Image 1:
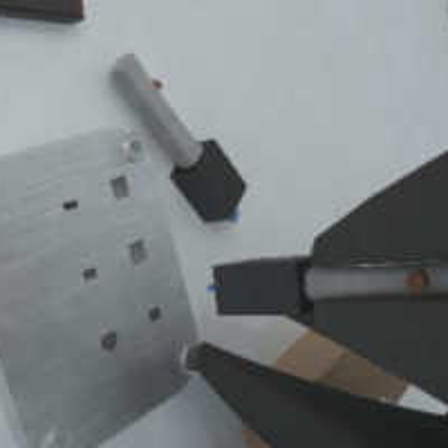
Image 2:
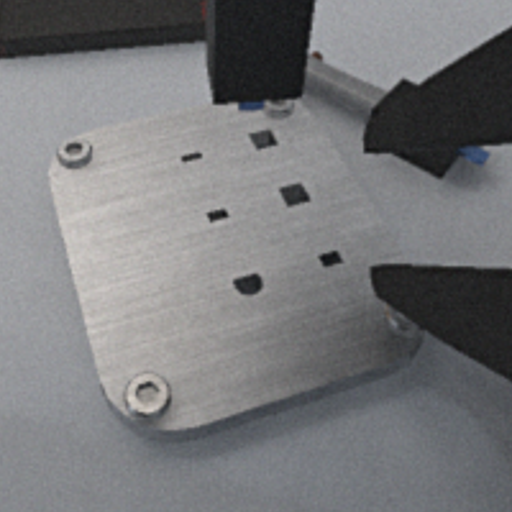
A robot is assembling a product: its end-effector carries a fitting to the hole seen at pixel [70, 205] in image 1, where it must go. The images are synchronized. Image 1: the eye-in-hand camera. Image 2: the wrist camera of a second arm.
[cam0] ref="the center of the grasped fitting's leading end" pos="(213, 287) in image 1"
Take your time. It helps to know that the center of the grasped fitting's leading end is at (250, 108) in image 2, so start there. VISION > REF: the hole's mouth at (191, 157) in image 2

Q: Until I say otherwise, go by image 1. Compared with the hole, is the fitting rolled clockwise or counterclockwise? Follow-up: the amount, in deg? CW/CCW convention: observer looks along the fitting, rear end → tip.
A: Hard to tell from this view: probably between 32° clockwise and 2° clockwise. I'd look again from closer, or from another side.
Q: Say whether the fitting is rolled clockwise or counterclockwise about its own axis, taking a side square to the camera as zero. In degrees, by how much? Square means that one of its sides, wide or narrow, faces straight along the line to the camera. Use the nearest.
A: Can't tell exactly from this view: somewhere between 13° clockwise and 23° counterclockwise. A closer look or another angle would help.
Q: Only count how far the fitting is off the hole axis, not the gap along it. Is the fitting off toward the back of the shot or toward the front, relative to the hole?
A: Toward the back
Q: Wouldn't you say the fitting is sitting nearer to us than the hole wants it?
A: No
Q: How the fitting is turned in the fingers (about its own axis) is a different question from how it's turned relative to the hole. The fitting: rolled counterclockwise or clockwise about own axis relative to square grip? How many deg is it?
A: Hard to tell from this view: probably between 5° clockwise and 25° counterclockwise. A closer look or another angle would help.
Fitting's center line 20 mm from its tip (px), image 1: (316, 283)
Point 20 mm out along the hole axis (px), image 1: (147, 192)
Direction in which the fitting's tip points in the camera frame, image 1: [-0.70, 0.09, 0.71]
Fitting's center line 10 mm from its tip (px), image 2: (255, 47)
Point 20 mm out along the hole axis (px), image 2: (190, 68)
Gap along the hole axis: 27 mm
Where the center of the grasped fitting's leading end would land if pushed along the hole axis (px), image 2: (242, 231)
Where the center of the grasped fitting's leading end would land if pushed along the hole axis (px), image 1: (105, 290)
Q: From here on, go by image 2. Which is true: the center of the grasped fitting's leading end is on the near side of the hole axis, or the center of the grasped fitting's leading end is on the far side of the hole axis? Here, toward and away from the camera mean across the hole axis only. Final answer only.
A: Near side
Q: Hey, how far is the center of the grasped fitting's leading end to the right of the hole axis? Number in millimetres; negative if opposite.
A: 9
